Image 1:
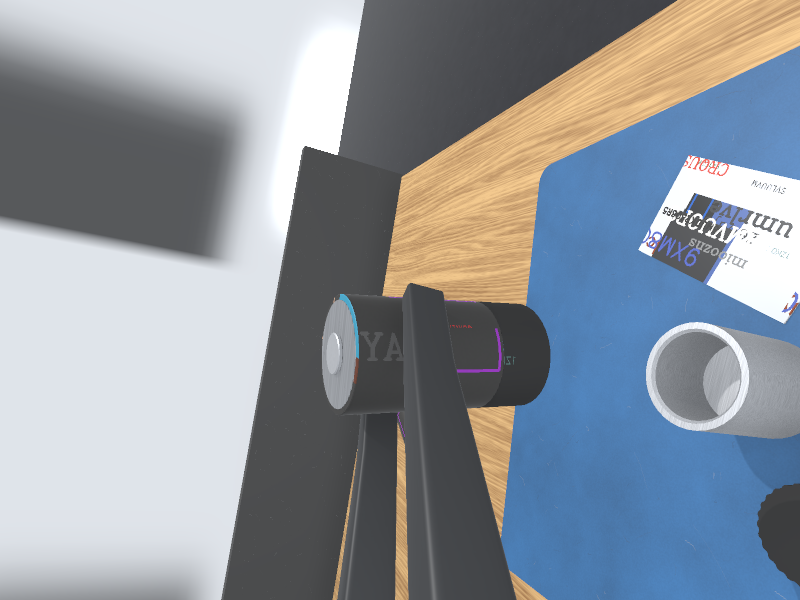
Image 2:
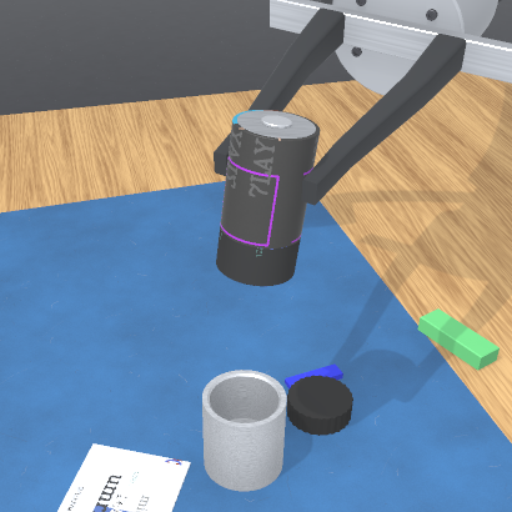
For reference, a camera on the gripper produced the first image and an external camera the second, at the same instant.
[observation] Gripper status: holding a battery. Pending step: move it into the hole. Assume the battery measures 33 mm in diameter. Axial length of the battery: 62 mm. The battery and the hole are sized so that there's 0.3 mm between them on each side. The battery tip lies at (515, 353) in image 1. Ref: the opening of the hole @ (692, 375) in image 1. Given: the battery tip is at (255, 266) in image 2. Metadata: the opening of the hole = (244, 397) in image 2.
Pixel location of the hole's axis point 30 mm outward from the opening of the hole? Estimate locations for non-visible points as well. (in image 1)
(634, 365)

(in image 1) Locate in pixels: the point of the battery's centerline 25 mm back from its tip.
(450, 353)

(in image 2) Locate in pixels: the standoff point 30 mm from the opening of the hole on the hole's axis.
(245, 348)

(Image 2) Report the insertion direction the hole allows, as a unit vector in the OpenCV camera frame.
[0.02, 0.78, 0.62]

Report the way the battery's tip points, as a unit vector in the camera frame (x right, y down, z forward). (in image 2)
[-0.09, 0.82, 0.56]

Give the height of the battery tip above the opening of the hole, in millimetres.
77

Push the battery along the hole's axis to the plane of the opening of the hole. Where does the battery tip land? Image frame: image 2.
(251, 403)

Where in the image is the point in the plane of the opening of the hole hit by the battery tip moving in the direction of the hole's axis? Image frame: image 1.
(679, 380)

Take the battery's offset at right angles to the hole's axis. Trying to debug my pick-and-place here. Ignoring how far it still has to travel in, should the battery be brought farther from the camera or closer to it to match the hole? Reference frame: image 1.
Closer

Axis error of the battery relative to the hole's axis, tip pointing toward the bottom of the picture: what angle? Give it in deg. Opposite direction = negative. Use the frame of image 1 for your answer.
-7.2

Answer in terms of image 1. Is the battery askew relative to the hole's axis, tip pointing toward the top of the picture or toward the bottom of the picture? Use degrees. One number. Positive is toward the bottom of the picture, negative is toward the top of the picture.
-7.2

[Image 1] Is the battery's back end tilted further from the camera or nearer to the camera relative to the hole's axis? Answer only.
Nearer

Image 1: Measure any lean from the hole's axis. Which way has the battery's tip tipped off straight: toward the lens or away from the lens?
Away from the lens, by 2.8°.

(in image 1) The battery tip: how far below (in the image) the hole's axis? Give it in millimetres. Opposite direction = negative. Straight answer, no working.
3

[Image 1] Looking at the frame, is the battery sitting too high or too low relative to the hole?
Too low
